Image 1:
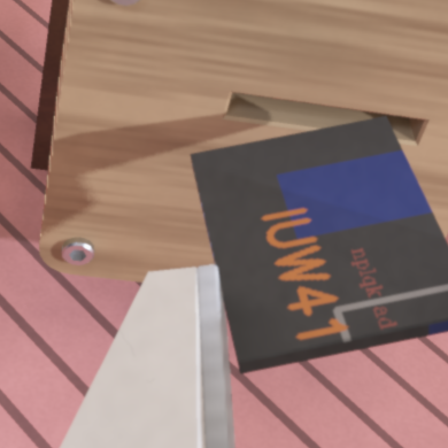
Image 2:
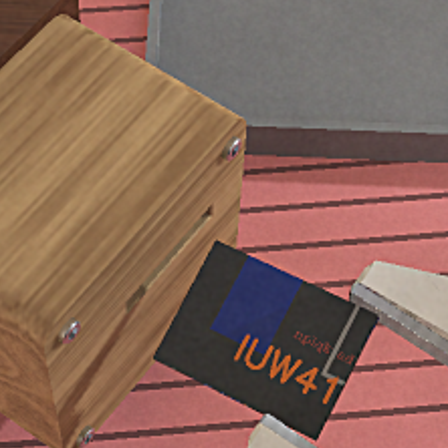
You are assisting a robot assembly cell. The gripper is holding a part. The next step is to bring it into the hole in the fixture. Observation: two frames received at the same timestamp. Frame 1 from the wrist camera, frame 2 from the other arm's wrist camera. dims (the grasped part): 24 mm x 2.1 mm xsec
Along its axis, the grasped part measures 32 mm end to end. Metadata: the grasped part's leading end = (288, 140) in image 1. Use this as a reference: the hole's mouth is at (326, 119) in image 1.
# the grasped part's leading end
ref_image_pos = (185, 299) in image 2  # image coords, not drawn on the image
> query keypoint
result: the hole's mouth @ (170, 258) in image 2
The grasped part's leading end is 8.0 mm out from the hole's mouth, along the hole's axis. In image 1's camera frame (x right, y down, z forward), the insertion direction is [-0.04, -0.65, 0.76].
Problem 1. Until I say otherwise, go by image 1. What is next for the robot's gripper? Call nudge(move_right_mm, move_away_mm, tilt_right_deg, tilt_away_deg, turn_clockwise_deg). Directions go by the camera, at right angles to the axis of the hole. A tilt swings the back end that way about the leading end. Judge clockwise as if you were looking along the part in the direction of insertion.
nudge(5.0, 4.4, -7, 0, 18)
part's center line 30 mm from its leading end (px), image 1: (355, 328)
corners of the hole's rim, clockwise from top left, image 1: (232, 94), (425, 121), (416, 143), (225, 117)
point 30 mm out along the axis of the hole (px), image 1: (362, 294)
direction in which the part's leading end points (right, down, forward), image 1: [-0.16, -0.63, 0.76]
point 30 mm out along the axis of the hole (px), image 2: (307, 345)
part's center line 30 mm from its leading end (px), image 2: (337, 372)
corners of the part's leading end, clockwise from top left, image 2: (215, 239), (217, 242), (154, 360), (152, 358)
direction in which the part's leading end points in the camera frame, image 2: [-0.87, -0.42, 0.28]
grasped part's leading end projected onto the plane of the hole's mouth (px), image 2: (149, 276)
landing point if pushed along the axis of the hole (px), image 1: (282, 100)
